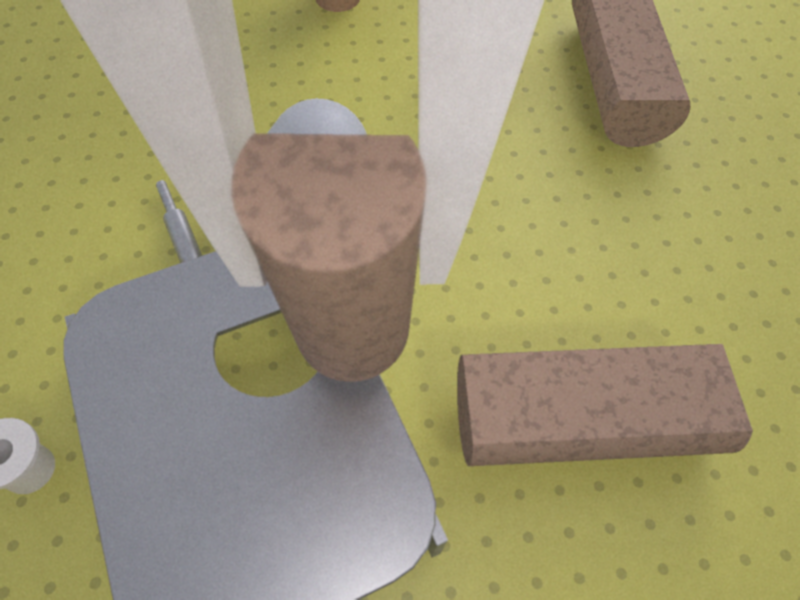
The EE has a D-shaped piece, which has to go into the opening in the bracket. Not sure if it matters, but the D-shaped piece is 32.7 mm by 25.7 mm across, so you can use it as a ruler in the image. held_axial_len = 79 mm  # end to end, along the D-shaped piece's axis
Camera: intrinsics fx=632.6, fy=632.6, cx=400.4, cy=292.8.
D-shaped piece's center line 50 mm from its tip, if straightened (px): [341, 218]
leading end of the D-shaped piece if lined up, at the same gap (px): [265, 328]
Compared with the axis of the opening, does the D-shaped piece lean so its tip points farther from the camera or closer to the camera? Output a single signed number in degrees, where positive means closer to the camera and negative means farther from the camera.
-9
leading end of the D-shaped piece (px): [352, 325]
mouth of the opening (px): [270, 343]
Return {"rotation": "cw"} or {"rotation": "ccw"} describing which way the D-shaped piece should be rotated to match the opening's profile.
{"rotation": "ccw"}
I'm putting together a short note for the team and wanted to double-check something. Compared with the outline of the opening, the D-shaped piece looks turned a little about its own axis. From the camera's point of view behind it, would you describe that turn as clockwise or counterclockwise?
Clockwise
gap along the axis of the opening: 9.9 mm
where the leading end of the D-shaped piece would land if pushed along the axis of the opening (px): [353, 340]
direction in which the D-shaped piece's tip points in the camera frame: [-0.02, 0.35, 0.93]
